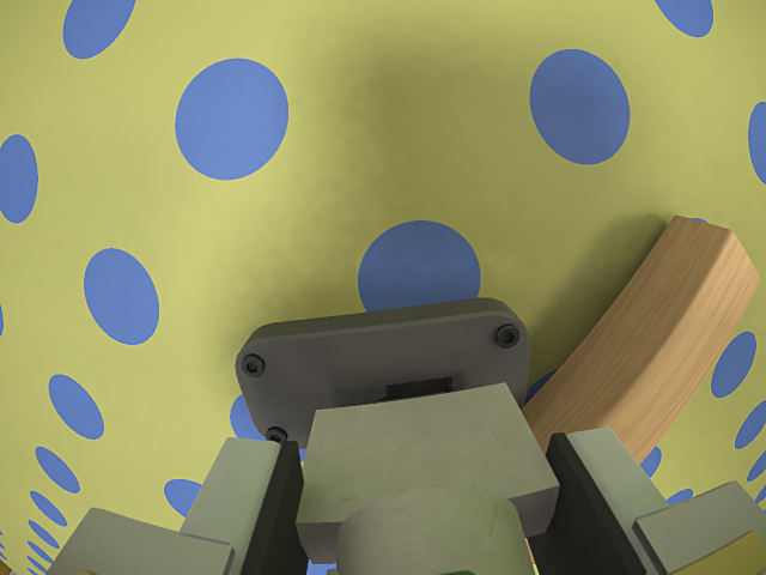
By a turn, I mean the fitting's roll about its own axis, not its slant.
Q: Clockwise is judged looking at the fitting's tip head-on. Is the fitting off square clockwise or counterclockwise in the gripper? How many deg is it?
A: Clockwise, 9°
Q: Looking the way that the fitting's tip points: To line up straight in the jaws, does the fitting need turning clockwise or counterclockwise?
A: Clockwise
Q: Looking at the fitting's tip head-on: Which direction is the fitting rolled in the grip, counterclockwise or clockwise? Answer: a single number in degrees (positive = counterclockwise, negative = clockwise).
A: -9
